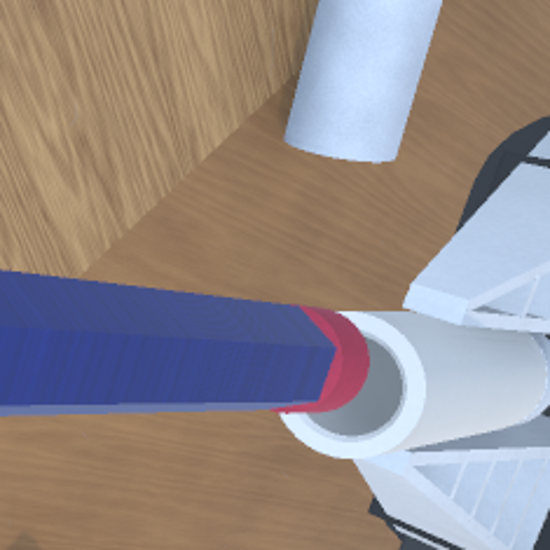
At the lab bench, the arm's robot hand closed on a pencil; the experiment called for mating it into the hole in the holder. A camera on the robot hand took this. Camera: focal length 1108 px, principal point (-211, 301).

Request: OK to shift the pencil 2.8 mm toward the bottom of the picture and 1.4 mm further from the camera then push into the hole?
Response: Not yet. Tilt the pencil's back end 2 deg toward the bottom of the picture, pivoting on its leading end. Then make that move, and guide it straight in.

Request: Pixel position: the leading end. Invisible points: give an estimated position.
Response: (317, 360)

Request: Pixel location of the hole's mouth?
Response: (344, 384)

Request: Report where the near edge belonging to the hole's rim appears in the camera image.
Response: (400, 381)

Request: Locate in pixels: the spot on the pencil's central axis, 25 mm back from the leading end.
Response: (199, 354)

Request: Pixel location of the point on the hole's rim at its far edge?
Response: (293, 388)

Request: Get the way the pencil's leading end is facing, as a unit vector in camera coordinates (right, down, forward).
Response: [0.74, 0.05, 0.67]

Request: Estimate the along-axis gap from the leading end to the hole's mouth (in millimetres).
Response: 9.6 mm

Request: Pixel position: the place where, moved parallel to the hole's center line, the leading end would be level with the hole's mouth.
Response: (354, 358)

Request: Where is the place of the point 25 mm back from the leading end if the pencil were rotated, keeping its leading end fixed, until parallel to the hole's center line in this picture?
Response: (199, 366)
